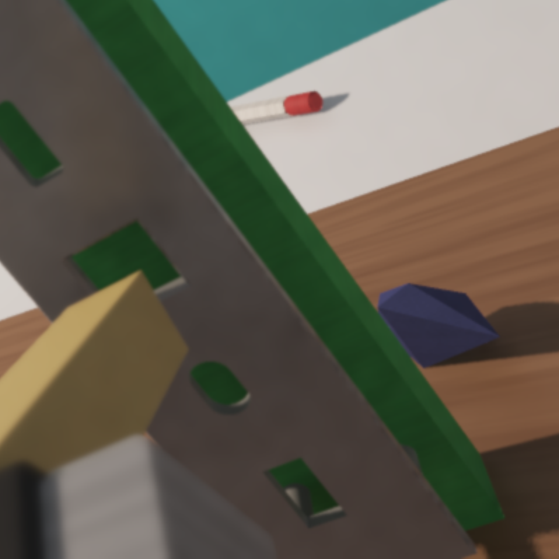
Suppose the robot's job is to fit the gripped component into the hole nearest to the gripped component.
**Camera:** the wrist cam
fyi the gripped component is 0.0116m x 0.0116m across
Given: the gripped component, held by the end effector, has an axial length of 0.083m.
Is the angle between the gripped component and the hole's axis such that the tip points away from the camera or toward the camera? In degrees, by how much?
16 degrees away
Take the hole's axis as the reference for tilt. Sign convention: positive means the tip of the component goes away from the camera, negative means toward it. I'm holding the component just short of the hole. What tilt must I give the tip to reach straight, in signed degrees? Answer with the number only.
-16
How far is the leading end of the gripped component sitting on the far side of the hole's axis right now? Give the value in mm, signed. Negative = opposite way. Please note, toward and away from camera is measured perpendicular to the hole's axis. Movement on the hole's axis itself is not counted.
-1
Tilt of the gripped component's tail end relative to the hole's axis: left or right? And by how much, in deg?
13 degrees left
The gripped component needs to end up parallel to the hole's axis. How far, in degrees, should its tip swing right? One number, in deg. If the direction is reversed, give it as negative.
-13
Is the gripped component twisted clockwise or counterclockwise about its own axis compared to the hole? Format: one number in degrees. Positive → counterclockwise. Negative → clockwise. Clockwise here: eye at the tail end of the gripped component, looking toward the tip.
0
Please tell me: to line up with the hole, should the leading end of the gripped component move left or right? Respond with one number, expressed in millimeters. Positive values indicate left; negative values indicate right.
1
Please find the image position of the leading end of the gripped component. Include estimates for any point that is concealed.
(127, 326)
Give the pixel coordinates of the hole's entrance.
(125, 272)
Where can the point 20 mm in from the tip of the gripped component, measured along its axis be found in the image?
(83, 386)
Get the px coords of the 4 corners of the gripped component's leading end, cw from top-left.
(75, 308), (140, 275), (183, 345), (115, 375)
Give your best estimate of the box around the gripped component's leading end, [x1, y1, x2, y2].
[75, 275, 183, 375]
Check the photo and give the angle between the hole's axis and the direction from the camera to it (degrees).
34
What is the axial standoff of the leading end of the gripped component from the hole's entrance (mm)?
13
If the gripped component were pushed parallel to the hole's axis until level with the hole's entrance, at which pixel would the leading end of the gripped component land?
(131, 270)
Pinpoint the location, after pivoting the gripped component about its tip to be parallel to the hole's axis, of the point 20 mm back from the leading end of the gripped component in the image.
(121, 435)
